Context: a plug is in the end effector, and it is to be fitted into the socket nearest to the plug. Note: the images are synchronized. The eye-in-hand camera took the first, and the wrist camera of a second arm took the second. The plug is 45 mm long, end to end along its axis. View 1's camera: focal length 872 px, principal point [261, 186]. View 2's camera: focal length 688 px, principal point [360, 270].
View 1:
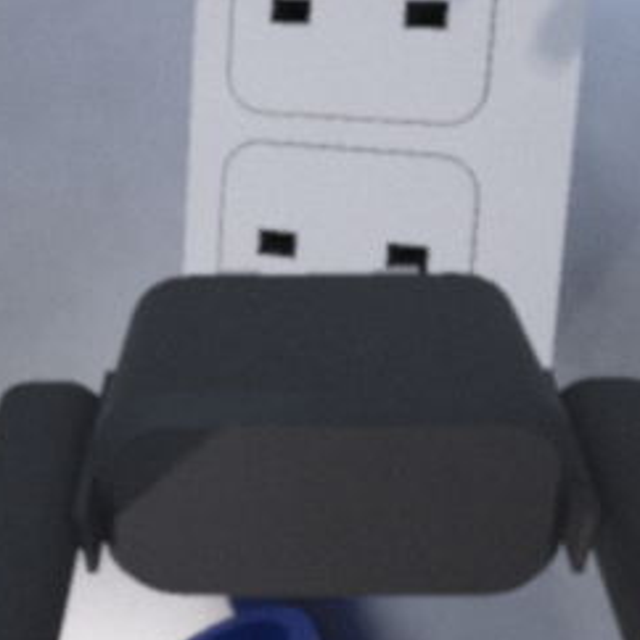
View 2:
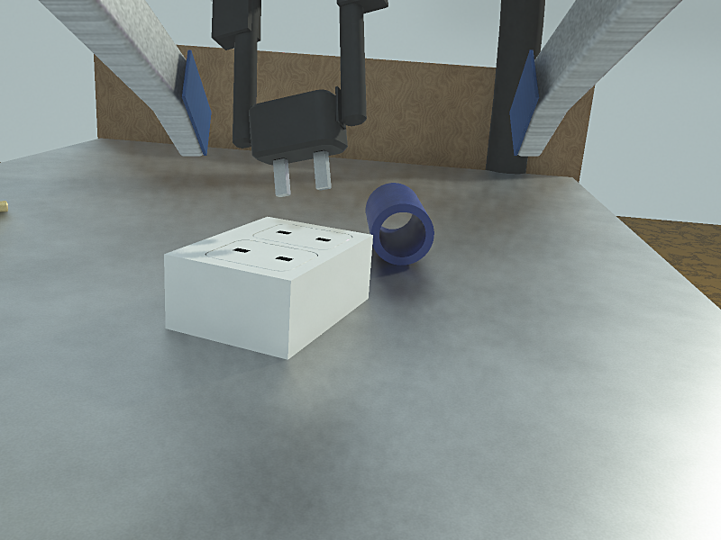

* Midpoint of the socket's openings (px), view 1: [340, 250]
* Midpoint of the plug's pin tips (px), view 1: [315, 279]
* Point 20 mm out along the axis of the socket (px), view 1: [310, 273]
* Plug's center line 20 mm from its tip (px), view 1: [322, 361]
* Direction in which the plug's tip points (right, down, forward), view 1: [0.02, -0.40, 0.92]
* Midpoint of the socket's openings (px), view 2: [303, 236]
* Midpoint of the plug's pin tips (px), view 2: [303, 192]
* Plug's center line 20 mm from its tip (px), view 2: [299, 152]
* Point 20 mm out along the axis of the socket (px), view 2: [305, 196]
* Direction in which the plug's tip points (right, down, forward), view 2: [0.09, 0.99, -0.08]
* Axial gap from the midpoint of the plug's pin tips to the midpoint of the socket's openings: 22 mm
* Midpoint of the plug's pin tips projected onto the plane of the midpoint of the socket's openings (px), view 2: [301, 235]
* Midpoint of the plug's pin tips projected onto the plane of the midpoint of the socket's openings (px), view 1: [347, 253]
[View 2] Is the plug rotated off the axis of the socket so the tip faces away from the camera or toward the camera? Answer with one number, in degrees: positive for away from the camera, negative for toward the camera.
-23.0
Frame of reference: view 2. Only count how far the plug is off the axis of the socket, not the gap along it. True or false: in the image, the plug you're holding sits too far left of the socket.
True
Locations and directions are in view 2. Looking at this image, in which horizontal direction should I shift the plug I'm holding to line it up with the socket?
To the right.
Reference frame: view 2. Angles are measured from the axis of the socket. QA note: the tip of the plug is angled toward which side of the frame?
Right
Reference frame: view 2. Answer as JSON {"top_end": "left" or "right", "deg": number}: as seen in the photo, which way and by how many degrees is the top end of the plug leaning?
{"top_end": "left", "deg": 7.1}
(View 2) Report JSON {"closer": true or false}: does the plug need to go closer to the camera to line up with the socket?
{"closer": true}
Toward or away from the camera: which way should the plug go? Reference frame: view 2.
Toward the camera
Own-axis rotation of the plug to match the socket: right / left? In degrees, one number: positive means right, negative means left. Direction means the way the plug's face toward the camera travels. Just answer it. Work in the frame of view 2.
-1.7
